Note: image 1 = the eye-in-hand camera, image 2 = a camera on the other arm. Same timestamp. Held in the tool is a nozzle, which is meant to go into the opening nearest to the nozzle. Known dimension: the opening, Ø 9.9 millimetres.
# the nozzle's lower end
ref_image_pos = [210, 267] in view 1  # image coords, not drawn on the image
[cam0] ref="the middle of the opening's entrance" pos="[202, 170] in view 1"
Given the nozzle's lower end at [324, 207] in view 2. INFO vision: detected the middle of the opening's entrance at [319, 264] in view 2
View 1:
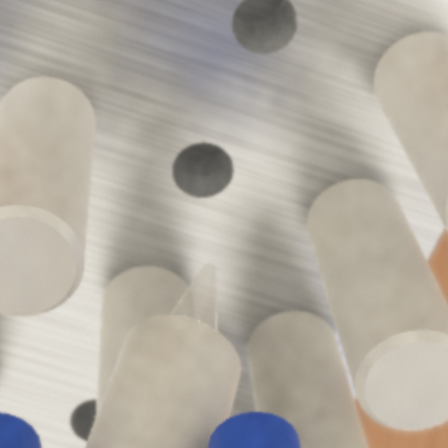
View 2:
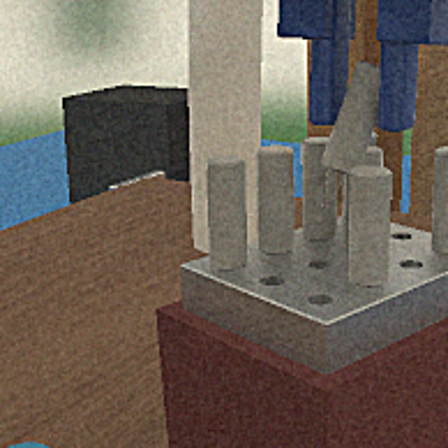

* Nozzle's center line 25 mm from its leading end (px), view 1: [167, 405]
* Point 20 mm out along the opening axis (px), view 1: [211, 232]
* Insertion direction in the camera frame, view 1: [0.00, -0.39, 0.92]
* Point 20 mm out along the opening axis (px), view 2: [320, 217]
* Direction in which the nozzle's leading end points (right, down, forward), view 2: [-0.35, 0.91, 0.22]
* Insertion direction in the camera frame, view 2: [-0.01, 0.94, 0.34]
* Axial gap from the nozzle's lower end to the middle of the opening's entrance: 23 mm
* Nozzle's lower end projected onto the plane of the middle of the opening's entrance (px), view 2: [324, 261]
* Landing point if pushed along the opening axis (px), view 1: [201, 192]
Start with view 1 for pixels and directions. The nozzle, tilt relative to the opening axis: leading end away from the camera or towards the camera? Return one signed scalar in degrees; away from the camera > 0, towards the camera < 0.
-12
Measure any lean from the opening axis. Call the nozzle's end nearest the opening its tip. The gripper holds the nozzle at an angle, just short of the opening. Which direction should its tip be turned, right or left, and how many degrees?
Left, 17 degrees
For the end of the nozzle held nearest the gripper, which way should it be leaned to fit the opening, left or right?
right
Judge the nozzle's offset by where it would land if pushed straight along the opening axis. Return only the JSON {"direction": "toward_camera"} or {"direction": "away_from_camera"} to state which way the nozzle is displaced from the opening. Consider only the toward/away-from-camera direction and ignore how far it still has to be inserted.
{"direction": "away_from_camera"}
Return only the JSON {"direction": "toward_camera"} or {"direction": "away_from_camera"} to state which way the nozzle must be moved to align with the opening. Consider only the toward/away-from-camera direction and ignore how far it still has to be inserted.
{"direction": "toward_camera"}
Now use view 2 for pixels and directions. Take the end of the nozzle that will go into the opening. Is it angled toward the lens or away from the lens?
Toward the lens
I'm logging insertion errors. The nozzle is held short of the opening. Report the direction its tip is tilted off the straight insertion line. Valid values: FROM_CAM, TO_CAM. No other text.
TO_CAM
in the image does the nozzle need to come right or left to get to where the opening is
left
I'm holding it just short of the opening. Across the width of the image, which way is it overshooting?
To the right.
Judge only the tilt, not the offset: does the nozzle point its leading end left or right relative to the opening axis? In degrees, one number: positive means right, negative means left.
-20
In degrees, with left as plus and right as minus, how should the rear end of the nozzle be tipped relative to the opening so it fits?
+20°
